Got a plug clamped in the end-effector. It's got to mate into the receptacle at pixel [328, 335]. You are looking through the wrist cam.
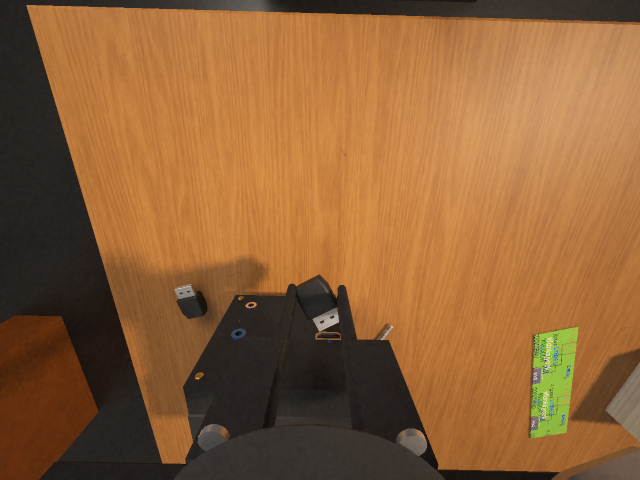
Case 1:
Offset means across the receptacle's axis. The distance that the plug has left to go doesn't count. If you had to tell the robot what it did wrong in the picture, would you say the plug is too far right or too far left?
I'd say it's too far right.
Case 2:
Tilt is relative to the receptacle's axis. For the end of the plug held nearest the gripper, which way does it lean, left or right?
left
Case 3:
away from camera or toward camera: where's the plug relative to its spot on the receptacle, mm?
toward camera, 11.9 mm
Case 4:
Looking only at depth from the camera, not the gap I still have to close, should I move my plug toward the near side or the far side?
Toward the far side.
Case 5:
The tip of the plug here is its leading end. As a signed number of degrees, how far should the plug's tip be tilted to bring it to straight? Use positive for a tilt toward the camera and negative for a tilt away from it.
-12.6°
